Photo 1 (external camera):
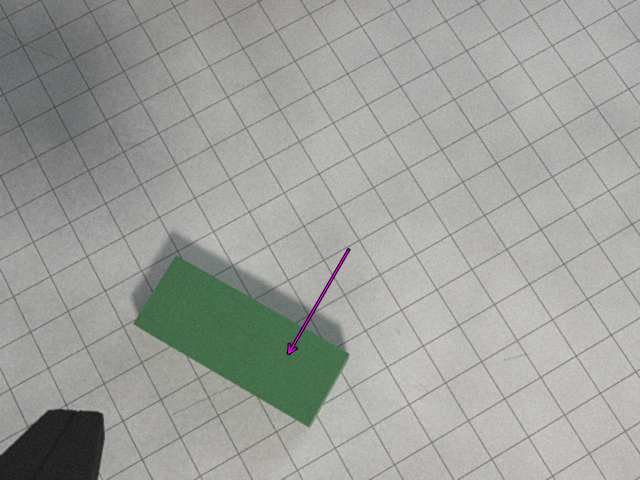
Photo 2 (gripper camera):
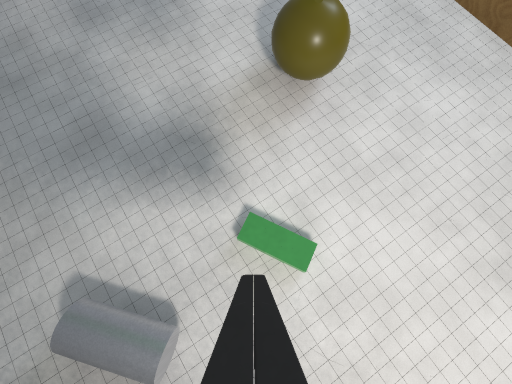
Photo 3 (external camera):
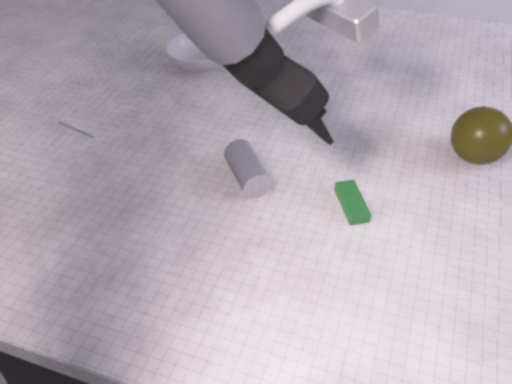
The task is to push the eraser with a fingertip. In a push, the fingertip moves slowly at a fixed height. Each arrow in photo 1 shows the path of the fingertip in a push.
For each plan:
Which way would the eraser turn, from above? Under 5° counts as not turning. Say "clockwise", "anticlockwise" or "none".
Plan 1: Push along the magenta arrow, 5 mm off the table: clockwise
